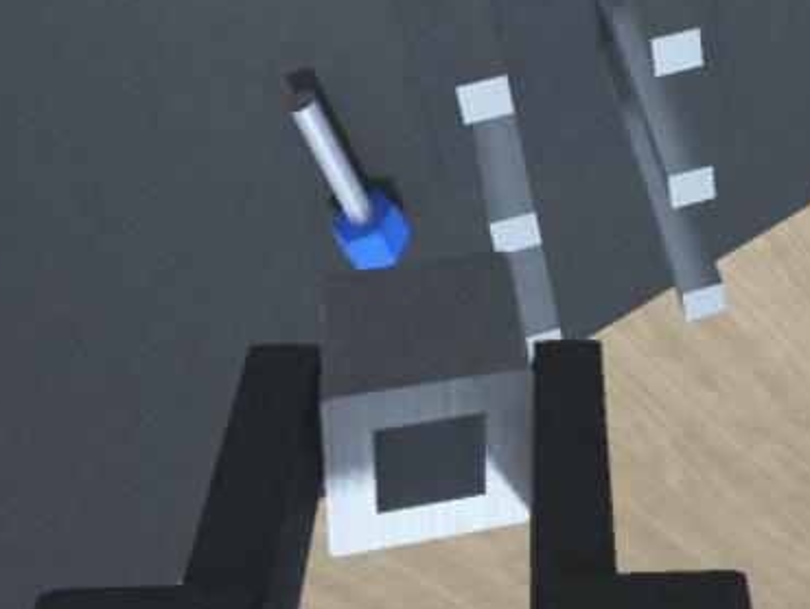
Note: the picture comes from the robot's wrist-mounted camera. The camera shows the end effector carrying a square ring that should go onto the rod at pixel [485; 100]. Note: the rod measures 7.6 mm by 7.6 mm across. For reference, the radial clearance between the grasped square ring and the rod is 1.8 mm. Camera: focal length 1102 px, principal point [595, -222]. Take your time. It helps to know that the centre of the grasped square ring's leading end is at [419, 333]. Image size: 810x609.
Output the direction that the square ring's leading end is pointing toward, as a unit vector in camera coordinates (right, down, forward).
[-0.22, -0.31, 0.92]
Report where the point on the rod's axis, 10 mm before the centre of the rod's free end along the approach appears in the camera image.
[494, 149]
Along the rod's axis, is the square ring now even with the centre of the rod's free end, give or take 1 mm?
no
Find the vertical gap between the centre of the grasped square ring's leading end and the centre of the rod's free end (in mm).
39.5 mm
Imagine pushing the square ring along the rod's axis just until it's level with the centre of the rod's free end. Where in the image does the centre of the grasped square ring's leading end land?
[399, 94]
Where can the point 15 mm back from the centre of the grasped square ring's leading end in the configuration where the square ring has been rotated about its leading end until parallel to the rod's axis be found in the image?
[430, 460]
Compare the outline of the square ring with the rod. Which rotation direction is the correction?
Counterclockwise
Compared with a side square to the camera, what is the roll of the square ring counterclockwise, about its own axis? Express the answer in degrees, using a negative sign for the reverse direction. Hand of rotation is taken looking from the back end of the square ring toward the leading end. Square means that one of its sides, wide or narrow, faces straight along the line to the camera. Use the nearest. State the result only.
-3
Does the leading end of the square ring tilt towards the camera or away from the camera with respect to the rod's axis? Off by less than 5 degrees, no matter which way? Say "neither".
away
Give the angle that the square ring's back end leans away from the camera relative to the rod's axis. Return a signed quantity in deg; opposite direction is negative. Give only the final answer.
-9
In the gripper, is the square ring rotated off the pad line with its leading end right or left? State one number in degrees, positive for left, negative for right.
9
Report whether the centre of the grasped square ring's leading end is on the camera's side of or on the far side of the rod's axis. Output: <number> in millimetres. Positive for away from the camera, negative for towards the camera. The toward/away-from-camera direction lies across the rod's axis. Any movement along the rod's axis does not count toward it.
-4.1
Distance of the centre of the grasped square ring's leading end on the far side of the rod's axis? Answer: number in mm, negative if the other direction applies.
-4.1
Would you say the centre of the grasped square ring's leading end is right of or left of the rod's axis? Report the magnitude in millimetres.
left, 12.5 mm
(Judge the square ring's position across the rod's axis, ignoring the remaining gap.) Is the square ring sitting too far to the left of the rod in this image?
Yes
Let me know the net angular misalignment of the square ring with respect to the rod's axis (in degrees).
9 degrees
